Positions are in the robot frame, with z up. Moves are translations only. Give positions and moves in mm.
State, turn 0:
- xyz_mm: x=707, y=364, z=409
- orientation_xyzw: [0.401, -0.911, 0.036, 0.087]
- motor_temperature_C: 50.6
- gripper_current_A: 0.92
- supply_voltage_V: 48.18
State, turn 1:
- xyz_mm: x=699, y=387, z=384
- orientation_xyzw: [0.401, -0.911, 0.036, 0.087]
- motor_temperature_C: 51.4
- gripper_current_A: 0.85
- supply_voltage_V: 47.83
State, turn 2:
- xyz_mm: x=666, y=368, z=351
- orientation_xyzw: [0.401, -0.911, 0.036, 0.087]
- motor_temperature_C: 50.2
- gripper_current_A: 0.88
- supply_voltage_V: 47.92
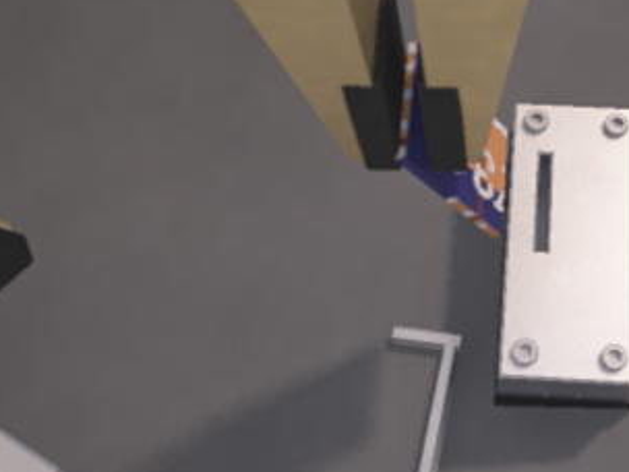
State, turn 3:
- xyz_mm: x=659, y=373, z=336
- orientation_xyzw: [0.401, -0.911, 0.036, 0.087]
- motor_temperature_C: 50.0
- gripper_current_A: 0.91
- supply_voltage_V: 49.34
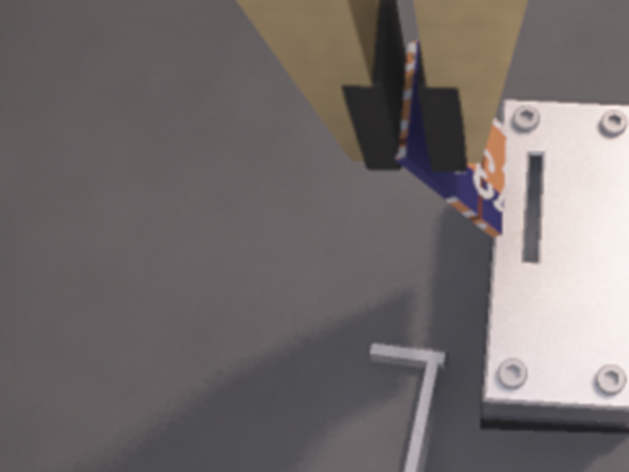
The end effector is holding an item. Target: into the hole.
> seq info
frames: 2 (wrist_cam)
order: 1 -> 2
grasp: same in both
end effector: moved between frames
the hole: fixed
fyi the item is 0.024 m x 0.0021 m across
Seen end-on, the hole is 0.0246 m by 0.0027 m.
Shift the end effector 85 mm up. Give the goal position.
x=659, y=373, z=421

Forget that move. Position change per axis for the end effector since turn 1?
x=-40, y=-14, z=-48
